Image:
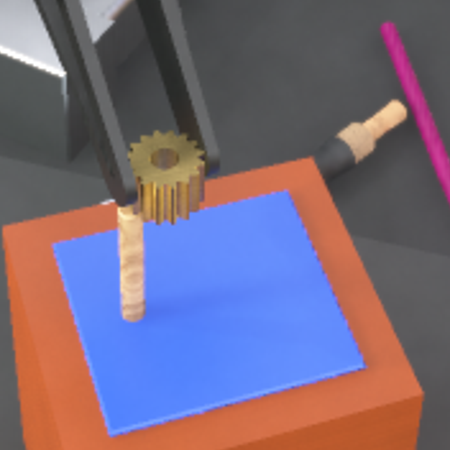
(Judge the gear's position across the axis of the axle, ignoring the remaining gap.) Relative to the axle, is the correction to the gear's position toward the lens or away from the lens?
Toward the lens

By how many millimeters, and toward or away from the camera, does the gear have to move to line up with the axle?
3.9 mm toward the camera.

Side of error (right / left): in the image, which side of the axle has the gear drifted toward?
Right
